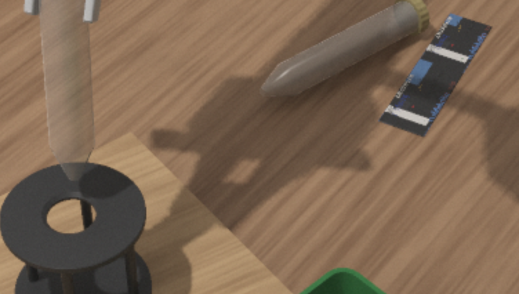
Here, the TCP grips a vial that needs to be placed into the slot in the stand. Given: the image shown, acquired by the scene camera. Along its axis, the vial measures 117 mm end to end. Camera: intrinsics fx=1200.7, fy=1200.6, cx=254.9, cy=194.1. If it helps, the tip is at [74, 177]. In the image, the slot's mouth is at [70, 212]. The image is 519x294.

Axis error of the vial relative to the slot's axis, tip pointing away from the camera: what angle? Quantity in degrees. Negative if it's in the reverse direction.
-11

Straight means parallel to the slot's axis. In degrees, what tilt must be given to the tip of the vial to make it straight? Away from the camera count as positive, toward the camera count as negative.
+11°

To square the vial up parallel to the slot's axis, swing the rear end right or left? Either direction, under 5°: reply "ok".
ok

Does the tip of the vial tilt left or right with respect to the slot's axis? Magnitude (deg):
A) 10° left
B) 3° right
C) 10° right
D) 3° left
D

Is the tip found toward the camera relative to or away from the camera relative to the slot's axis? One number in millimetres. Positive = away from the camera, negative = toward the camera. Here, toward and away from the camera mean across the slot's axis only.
10

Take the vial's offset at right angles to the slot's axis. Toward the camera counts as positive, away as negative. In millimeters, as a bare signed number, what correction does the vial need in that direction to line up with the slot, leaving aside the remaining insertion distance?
10

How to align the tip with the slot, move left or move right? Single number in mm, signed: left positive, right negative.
4

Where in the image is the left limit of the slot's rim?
[46, 216]

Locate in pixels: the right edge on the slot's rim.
[95, 209]

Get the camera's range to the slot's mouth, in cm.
54.2 cm

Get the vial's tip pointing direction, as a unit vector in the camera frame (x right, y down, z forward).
[-0.03, 0.82, 0.57]

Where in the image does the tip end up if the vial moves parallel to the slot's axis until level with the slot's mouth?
[76, 195]

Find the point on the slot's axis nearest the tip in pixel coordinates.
[68, 194]

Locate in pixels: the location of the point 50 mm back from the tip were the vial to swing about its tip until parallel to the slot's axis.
[62, 93]

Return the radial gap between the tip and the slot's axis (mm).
11 mm
